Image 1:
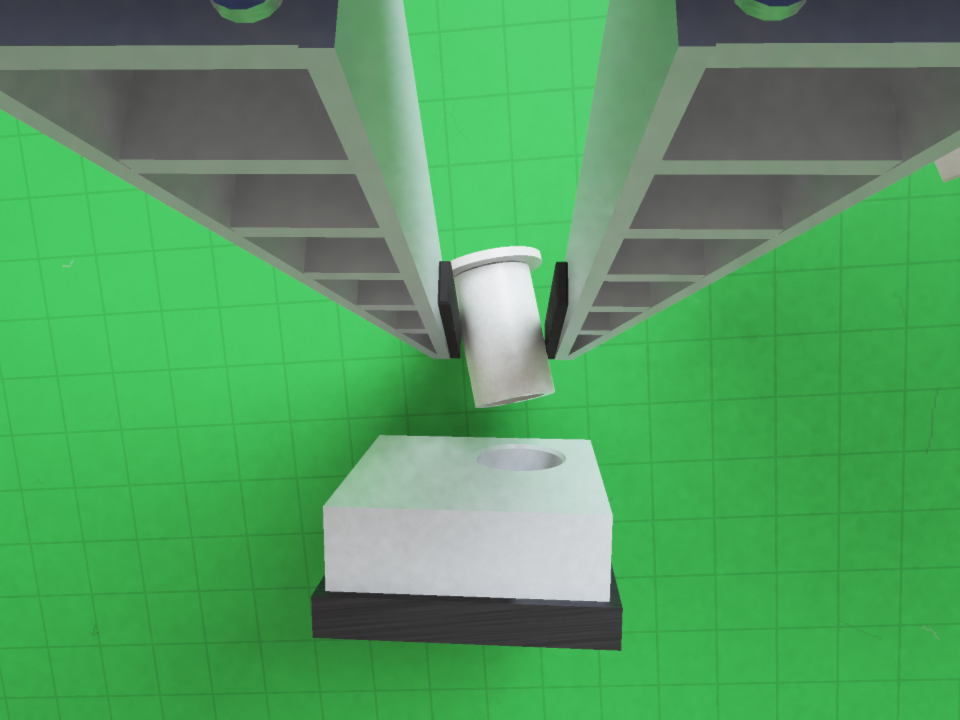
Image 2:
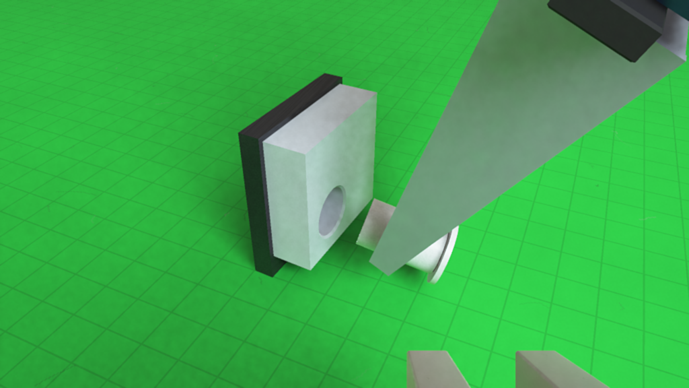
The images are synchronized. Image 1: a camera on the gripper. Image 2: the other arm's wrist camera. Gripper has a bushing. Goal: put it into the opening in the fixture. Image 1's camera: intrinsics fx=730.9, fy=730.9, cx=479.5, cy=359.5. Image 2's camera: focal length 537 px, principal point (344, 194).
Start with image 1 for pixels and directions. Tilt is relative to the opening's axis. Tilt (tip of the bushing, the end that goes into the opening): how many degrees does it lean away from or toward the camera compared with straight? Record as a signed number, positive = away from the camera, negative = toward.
-16°
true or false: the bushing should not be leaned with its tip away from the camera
false
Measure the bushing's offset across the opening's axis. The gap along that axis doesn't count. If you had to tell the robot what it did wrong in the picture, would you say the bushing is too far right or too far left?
I'd say it's too far left.
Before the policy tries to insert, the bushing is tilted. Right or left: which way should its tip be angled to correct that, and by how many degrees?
Left, 12 degrees
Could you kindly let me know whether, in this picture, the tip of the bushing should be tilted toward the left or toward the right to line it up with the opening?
The tip should be tilted toward the left.
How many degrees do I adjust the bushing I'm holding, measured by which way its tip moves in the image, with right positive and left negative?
-12°
